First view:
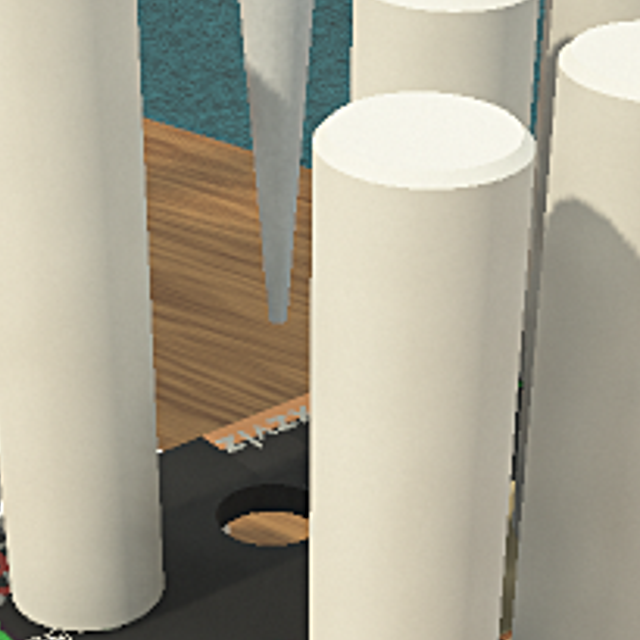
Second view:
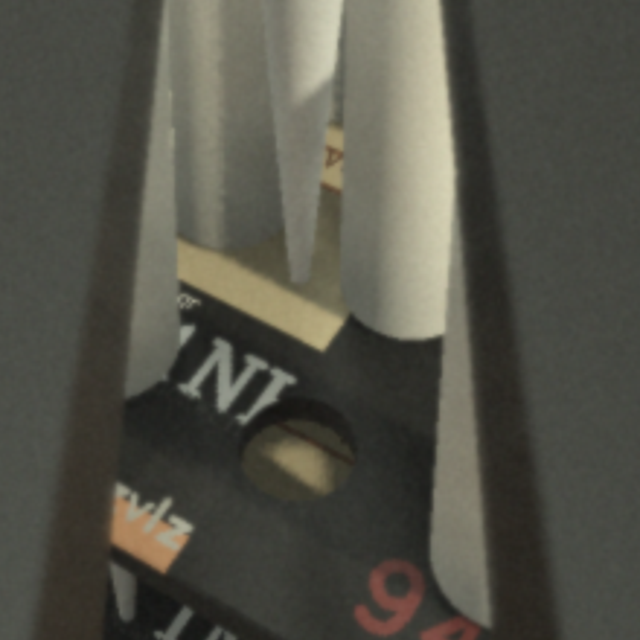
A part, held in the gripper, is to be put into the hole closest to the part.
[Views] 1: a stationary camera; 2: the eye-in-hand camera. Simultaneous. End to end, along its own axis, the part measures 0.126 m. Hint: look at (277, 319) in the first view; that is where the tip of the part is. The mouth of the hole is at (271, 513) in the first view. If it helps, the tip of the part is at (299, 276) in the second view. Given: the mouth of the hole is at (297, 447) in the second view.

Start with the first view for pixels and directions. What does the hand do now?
It's lined up and straight, so push it straight in.
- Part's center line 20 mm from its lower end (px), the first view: (277, 152)
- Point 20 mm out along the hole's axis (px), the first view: (270, 368)
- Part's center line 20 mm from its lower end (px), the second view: (300, 138)
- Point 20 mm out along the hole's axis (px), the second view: (298, 326)
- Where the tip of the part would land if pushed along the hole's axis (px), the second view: (298, 440)
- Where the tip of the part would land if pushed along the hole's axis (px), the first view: (278, 515)
